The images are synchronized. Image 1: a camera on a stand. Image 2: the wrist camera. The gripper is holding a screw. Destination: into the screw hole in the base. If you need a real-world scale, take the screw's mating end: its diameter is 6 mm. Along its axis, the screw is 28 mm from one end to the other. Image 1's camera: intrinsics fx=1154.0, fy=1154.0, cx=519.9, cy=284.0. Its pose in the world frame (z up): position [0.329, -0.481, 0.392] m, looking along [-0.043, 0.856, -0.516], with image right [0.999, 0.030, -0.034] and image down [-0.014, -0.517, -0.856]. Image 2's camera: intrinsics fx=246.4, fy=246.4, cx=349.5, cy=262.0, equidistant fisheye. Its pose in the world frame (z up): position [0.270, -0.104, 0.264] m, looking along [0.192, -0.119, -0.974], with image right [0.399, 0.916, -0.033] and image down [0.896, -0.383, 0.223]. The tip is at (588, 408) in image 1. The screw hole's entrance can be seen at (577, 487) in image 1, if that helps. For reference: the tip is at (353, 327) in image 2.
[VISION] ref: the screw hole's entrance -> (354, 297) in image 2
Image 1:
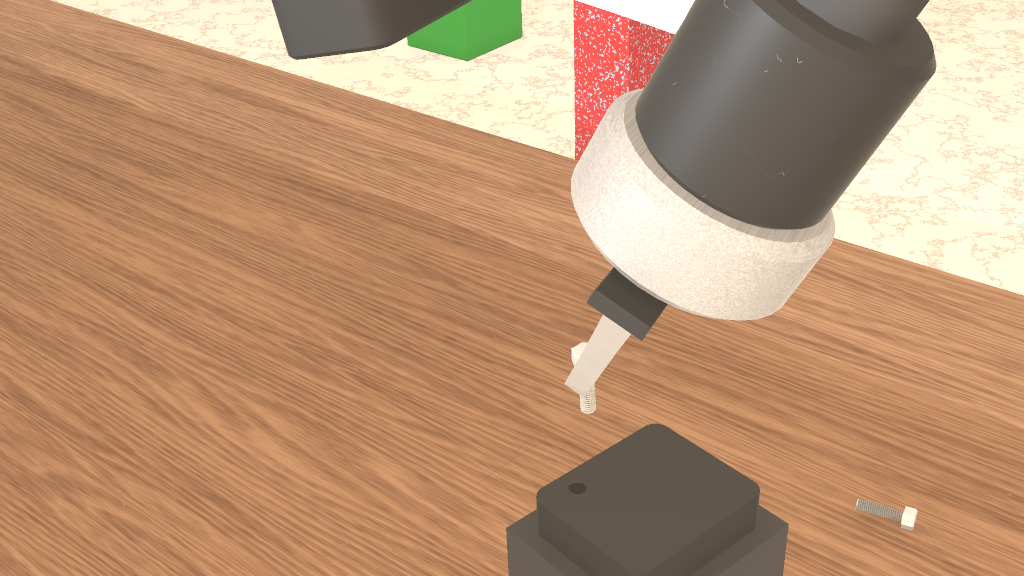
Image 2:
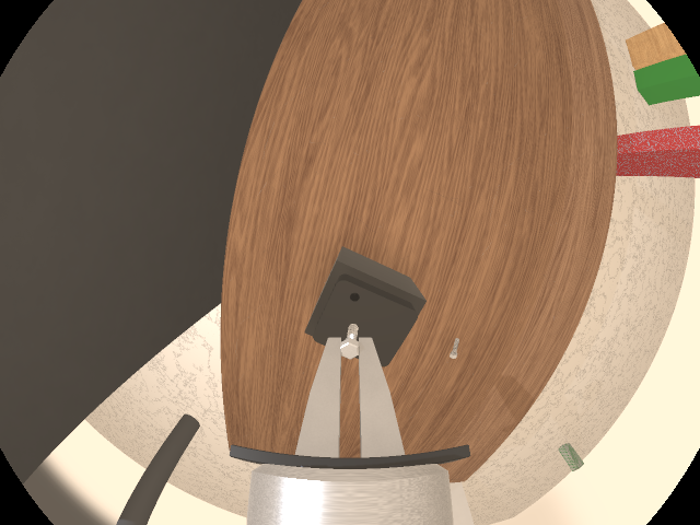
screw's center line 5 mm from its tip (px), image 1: (587, 398)
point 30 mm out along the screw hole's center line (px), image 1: (576, 427)
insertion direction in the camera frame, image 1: [0.03, 0.86, 0.52]
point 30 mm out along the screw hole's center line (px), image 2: (354, 313)
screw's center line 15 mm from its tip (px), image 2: (351, 339)
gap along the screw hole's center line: 40 mm
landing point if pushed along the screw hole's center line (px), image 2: (354, 303)
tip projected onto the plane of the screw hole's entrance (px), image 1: (588, 490)
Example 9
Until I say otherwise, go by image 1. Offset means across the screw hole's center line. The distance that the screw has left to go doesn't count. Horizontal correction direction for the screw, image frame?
left
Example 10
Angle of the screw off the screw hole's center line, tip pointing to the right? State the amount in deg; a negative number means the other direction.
2
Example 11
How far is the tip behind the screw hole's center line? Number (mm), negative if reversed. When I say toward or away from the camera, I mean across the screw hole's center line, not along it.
-2
